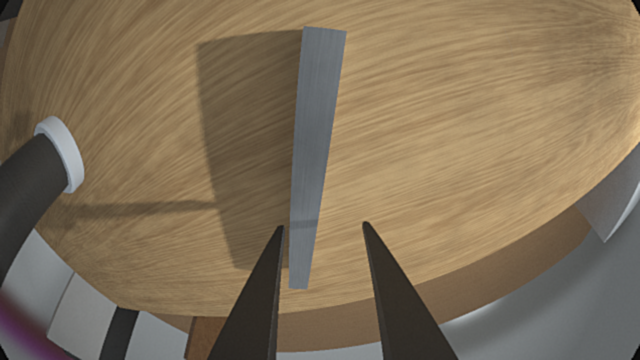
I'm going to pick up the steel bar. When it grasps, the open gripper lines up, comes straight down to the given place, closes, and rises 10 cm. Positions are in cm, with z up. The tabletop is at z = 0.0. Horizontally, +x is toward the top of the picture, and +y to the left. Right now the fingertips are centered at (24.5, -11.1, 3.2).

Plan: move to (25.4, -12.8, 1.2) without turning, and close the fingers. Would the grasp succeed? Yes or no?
No

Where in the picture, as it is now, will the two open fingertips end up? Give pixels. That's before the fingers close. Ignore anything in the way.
(310, 195) and (381, 192)
